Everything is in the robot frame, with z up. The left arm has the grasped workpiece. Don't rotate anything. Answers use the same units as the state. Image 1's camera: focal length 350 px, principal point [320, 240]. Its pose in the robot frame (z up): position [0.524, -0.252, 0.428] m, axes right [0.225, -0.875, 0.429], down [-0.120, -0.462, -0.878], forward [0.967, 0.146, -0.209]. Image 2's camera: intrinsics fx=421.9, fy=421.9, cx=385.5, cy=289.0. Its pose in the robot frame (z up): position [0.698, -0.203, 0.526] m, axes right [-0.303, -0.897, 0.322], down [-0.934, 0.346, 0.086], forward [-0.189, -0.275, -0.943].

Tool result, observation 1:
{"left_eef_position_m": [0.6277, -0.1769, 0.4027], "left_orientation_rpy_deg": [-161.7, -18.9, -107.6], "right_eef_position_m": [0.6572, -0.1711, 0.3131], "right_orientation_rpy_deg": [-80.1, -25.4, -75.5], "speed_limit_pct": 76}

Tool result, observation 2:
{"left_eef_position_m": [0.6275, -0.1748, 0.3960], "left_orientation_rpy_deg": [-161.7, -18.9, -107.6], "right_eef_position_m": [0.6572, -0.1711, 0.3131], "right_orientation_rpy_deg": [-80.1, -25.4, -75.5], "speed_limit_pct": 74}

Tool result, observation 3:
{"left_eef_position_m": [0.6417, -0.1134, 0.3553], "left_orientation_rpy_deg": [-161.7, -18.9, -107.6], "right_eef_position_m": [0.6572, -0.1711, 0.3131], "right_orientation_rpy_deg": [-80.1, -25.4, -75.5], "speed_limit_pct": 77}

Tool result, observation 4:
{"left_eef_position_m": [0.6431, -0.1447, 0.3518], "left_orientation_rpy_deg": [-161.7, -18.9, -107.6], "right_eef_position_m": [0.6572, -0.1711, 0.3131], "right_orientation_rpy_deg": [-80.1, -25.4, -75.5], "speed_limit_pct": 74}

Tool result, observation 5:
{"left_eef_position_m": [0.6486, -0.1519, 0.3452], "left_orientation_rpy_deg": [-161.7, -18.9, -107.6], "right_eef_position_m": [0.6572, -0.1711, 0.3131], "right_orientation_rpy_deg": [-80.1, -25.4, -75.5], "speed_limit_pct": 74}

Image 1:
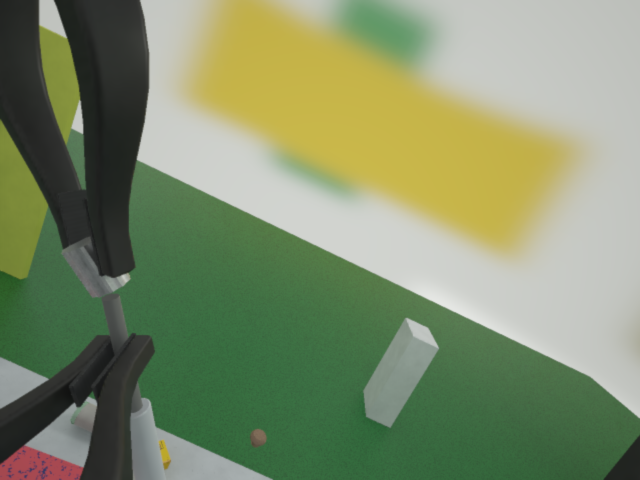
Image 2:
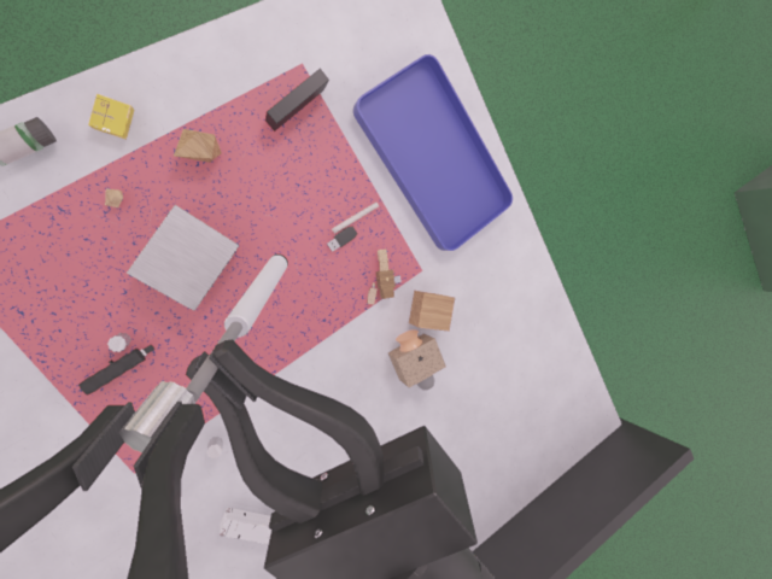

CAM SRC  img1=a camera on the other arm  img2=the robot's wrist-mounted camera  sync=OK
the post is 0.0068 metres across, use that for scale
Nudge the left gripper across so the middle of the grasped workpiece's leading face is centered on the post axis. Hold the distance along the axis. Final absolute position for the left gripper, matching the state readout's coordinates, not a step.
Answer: [0.6444, -0.1548, 0.3455]
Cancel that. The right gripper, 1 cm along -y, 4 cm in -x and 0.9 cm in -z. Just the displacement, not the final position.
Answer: [-0.0400, -0.0100, -0.0090]
